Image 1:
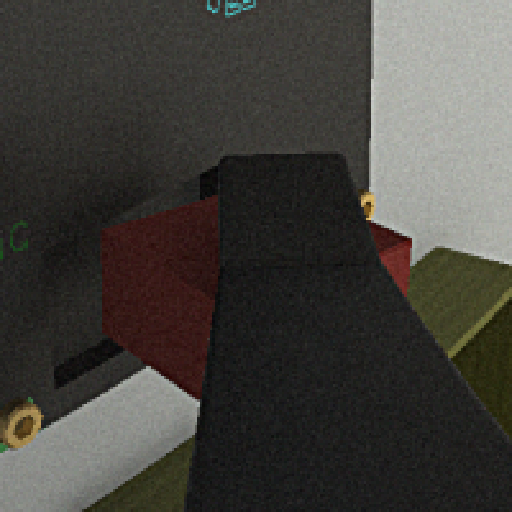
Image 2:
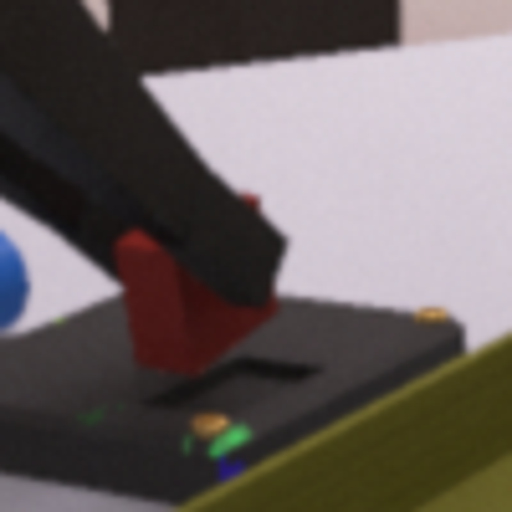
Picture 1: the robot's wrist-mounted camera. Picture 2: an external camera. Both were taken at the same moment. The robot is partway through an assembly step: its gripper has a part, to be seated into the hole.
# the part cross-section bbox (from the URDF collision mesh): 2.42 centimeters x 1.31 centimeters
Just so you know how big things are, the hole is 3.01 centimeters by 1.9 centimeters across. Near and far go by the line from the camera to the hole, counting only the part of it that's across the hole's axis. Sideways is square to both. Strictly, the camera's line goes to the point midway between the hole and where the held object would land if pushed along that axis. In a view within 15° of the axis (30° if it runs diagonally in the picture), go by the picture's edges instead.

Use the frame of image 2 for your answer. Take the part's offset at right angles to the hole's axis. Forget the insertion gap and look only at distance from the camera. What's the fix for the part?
Move it toward the camera.

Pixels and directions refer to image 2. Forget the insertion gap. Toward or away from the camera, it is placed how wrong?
Too far away from the camera

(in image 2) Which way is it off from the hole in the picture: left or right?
Left

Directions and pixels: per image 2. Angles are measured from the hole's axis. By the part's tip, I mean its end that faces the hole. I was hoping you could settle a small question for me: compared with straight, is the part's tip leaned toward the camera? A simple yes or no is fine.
No

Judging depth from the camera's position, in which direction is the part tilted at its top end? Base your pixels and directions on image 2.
Toward the camera's position

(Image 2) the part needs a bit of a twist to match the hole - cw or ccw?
ccw

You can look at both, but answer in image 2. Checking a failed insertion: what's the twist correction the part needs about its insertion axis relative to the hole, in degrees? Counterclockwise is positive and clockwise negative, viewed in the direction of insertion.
3°

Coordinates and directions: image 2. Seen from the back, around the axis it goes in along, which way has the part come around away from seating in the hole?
Clockwise

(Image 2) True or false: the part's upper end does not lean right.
true

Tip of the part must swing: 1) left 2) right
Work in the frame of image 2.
1
